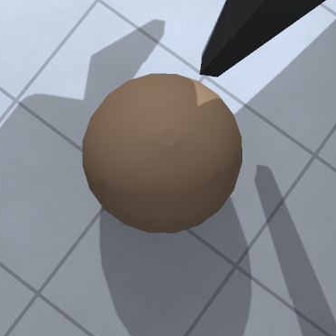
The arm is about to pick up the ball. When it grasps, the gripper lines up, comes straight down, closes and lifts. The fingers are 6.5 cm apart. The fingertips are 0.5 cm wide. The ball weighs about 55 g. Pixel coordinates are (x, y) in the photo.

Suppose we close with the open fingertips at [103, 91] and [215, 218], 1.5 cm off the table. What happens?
It's held firmly, and lifts cleanly.
